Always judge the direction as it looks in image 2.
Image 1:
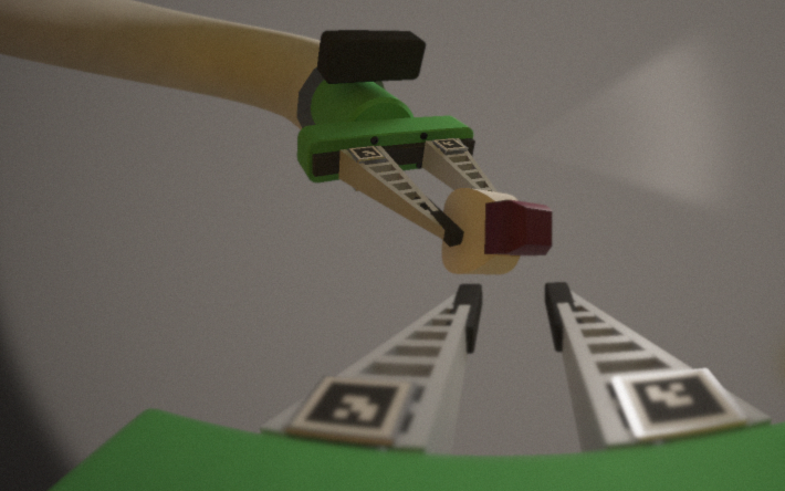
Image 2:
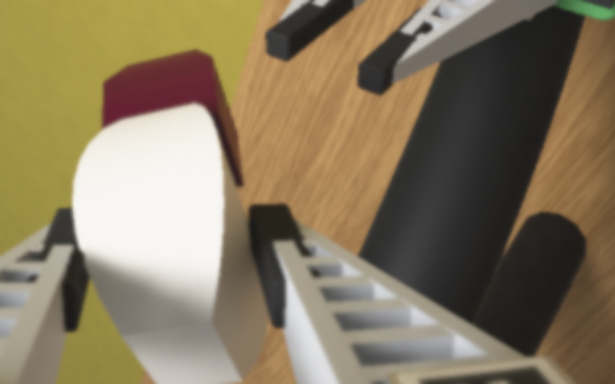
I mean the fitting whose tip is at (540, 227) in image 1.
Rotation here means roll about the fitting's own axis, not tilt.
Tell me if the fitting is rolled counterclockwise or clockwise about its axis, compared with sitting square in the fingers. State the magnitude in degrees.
15.1 degrees counterclockwise
